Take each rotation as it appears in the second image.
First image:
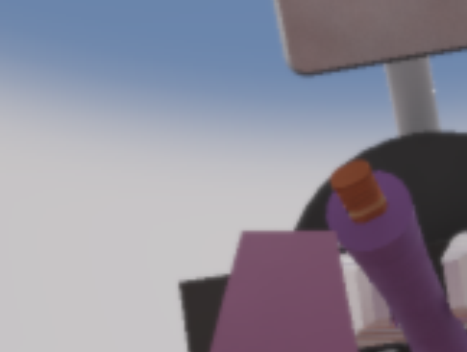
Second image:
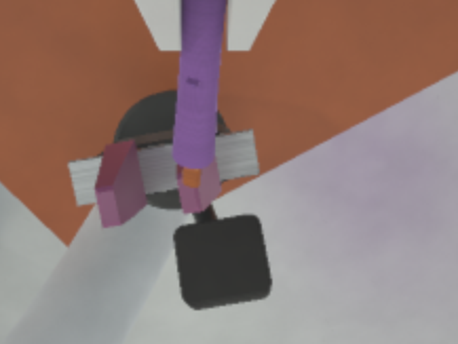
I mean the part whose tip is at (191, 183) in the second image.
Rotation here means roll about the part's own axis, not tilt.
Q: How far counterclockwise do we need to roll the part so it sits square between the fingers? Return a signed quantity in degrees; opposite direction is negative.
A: 17

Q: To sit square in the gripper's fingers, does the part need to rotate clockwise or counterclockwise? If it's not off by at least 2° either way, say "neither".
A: Counterclockwise
